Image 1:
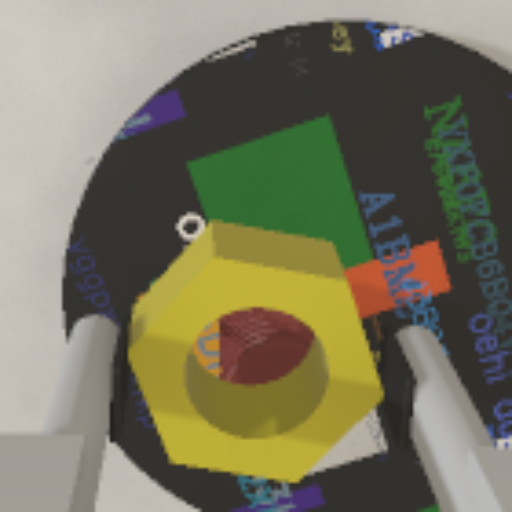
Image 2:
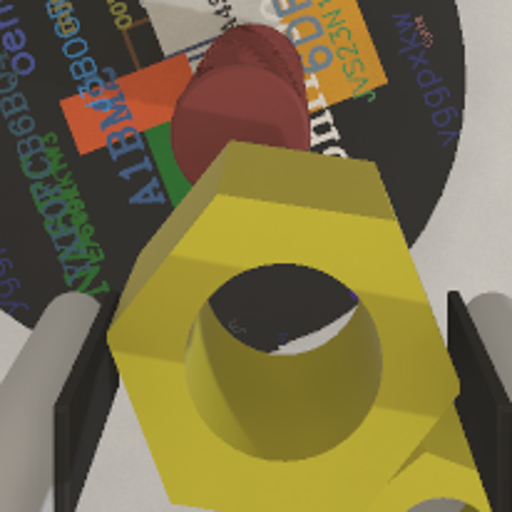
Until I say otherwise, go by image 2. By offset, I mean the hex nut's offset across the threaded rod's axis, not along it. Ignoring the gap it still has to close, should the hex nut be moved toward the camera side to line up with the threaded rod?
Yes
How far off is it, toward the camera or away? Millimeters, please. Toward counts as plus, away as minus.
-18 mm
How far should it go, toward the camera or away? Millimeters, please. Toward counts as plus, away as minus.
+18 mm
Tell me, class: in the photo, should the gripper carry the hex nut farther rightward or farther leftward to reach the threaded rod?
It should carry it farther leftward.
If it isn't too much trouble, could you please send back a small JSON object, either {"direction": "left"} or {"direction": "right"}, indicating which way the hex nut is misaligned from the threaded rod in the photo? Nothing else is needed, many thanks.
{"direction": "right"}
